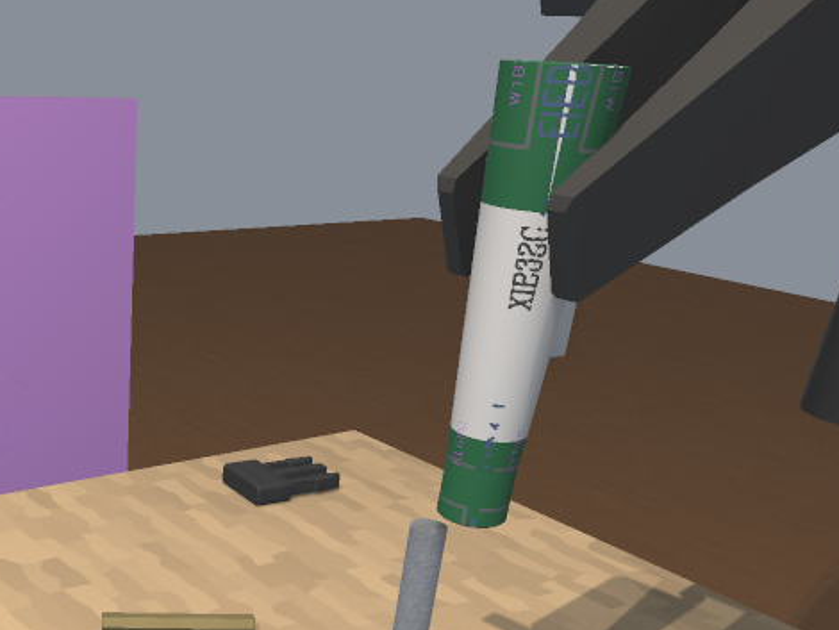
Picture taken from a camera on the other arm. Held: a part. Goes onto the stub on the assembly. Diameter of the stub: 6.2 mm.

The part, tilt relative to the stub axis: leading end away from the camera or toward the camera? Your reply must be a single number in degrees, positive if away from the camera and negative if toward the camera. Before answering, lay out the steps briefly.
If it were straight, the part would be seen about 68° from end-on
It's seen about 68° from end-on
Its tail end leans 68 - 68 = 0°
=> 0
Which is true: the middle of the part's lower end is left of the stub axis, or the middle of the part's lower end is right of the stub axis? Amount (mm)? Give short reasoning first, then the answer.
Leading end at [470, 514], stub at [428, 525]
Gap along the axis ≈ 3.5 mm
Pushed straight on, it lands at [467, 533]
Its miss has a component of 39.1 px right
Scale that way ≈ 6.13 px/mm
Offset = 39.1 / 6.13 = 6.4 mm
=> right, 6.4 mm
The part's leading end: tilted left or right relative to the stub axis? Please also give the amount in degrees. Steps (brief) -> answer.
Leading end at [470, 514]
50 mm back along its center line: [537, 196]
If it were straight, that would be at [532, 196]
The difference has a component of 4.8 px right
At about 7.28 px/mm, that's 4.8 / 7.28 = 0.7 mm
Its tail end leans asin(0.7 / 50) = 1° that way, so its leading end points left
=> left, 1°
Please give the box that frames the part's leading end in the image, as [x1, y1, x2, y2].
[436, 501, 505, 528]
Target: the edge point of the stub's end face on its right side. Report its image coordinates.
[447, 528]
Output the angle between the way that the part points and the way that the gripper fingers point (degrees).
64°
